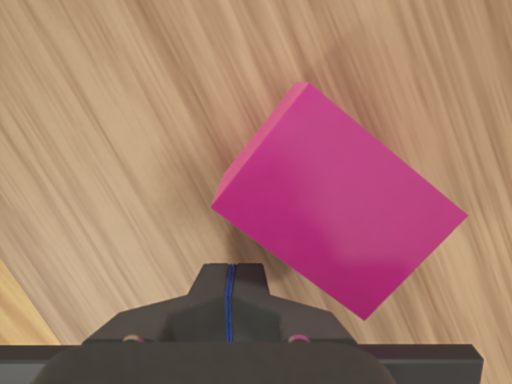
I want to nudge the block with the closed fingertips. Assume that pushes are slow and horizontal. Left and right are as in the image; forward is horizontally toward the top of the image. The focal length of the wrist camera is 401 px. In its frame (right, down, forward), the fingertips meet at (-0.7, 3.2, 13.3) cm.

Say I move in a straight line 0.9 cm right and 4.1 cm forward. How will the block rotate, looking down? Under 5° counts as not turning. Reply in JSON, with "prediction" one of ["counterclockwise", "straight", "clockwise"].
{"prediction": "clockwise"}
